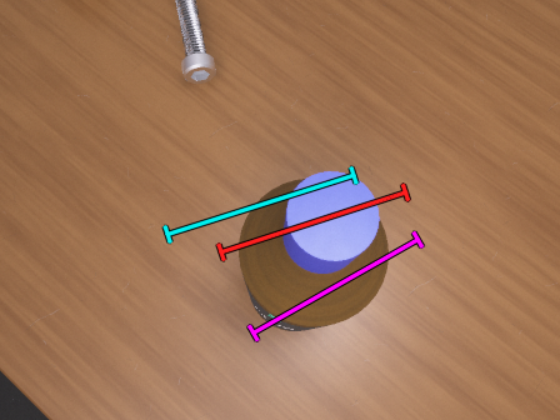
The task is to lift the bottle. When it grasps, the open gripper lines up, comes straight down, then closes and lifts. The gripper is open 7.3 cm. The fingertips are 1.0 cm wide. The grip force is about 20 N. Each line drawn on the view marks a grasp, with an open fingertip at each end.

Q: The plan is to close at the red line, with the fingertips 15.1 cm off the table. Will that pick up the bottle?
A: Yes
